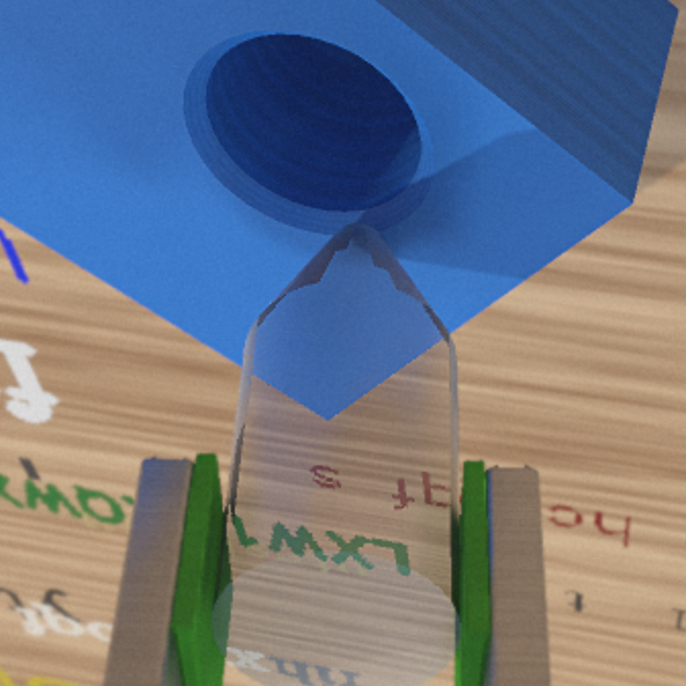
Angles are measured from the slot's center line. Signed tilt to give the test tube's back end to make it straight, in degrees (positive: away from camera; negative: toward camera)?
+13°
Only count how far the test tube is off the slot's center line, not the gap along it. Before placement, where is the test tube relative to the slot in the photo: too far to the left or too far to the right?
It's too far to the right.
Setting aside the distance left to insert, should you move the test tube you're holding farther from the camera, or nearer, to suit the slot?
Nearer
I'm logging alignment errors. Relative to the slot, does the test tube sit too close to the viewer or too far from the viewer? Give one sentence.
It sits too far from the viewer.
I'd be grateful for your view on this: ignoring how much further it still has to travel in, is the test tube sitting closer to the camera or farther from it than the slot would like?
farther
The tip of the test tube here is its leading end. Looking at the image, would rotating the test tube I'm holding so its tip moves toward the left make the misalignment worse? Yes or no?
Yes
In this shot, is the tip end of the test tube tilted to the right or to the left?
It's tilted to the left.
